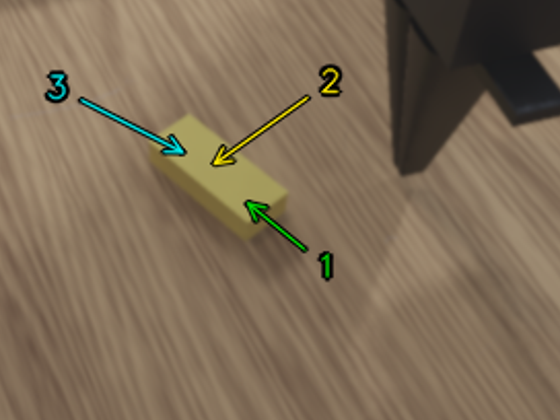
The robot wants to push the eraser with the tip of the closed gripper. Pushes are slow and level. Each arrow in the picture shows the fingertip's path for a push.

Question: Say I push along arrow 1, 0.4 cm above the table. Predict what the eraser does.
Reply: It slides along with almost no turn.
